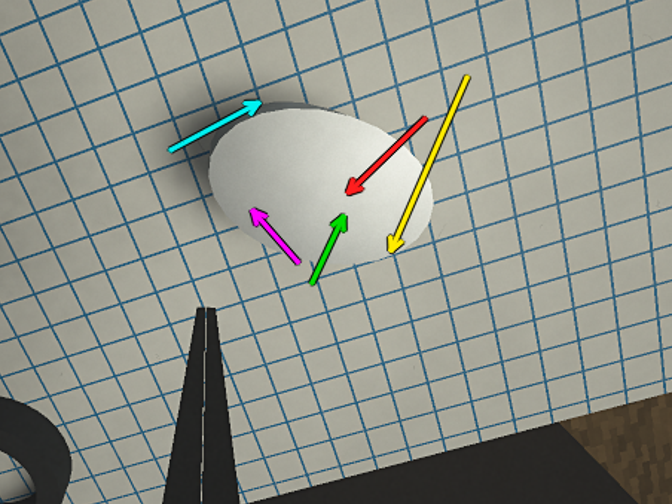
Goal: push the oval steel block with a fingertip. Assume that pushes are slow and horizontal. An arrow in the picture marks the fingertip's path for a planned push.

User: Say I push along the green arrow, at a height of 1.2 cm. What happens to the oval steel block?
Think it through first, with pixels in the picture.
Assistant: The push goes from (312, 283) to (343, 216).
In the picture, it goes mostly up.
The center of mass is at (311, 179). Projected to the push's height, it's at (307, 174).
The push's line passes right of the center of mass.
Pushing up, right of the center of mass, turns it counterclockwise.
Answer: It slides, and turns counterclockwise by about 15° (seen from above).
